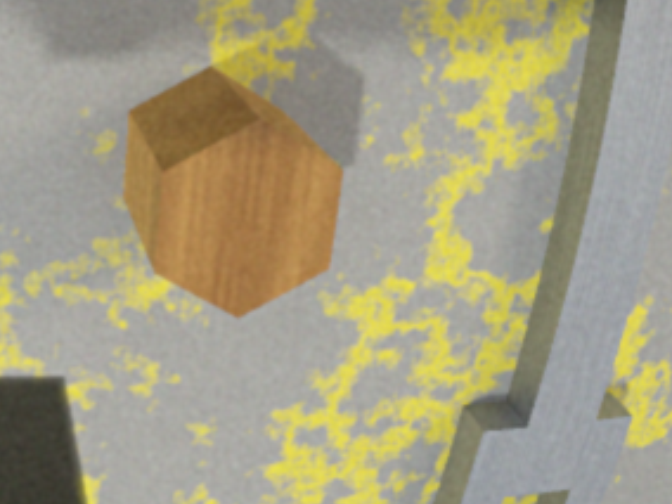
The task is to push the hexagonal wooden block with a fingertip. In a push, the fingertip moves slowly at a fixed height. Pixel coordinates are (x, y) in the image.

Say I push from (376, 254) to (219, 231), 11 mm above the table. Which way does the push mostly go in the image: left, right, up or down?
left

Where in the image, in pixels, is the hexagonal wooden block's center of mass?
(225, 185)

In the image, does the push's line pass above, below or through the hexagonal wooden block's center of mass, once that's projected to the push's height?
Below it

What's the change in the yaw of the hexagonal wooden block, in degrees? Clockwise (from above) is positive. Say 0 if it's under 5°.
19
